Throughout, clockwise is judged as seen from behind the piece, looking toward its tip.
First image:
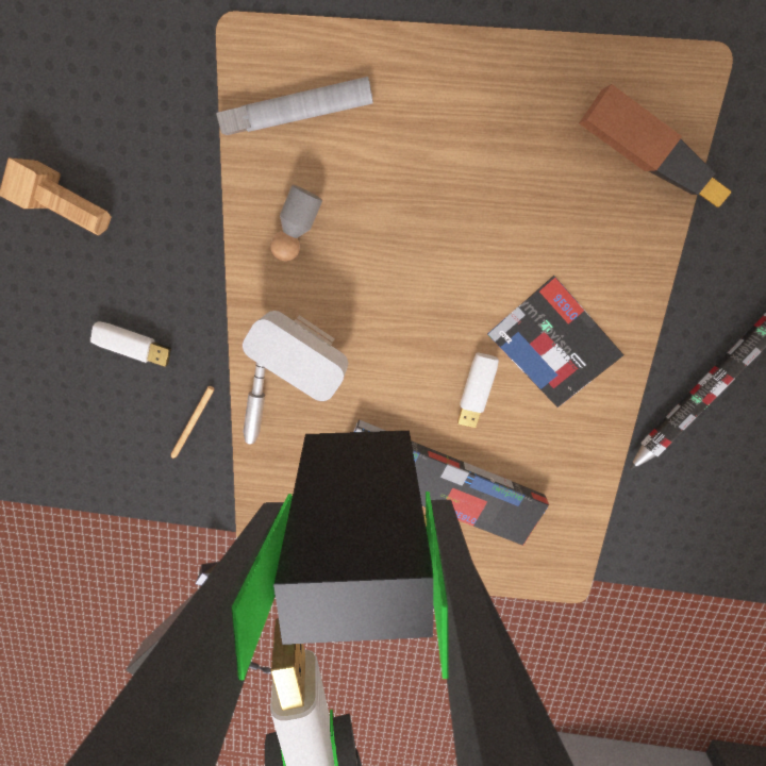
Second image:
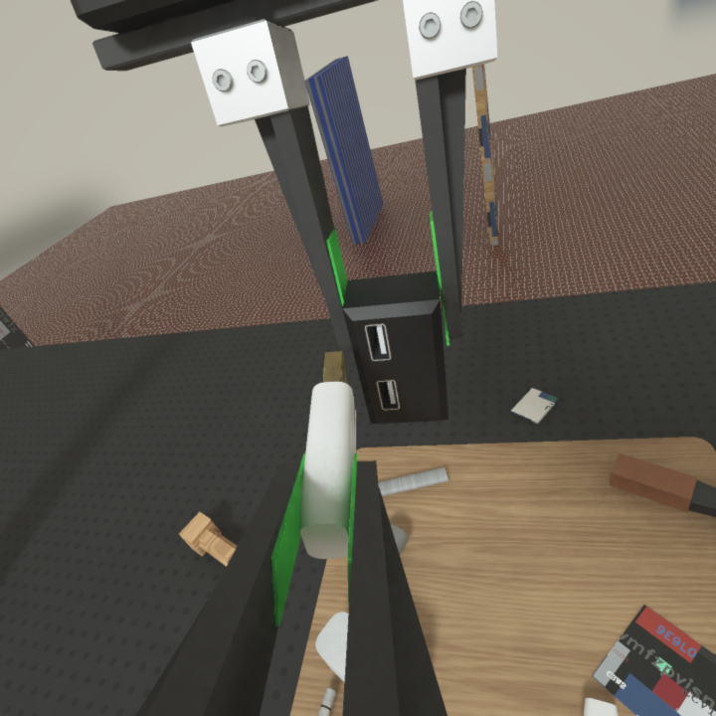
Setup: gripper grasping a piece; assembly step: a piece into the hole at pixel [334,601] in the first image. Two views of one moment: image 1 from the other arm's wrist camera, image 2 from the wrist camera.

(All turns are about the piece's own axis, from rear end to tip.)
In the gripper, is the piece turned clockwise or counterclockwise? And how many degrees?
counterclockwise, 4°
